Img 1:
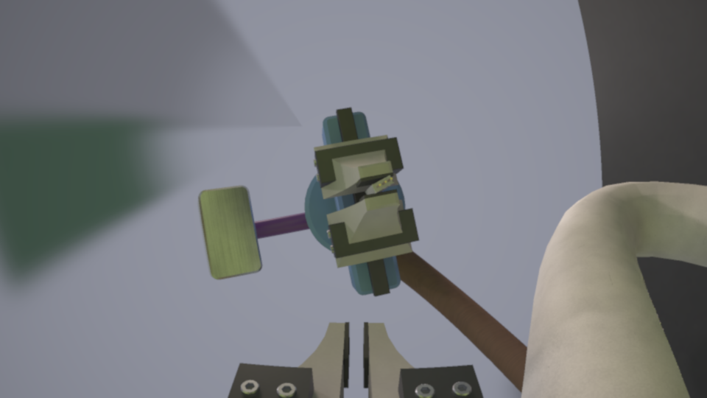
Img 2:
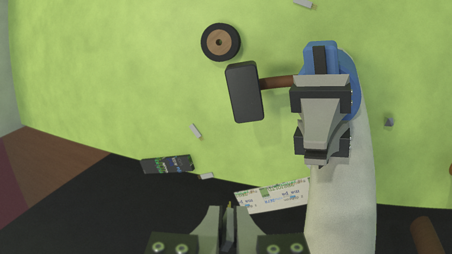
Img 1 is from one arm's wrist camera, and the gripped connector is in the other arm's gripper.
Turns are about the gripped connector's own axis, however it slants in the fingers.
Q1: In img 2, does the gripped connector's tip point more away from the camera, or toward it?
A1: away
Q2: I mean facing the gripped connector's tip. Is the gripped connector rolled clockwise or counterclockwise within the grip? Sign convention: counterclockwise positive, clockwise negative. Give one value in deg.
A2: 17.6
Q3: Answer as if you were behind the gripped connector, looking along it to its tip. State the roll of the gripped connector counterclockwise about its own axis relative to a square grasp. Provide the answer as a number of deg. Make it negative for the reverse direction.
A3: -17.6
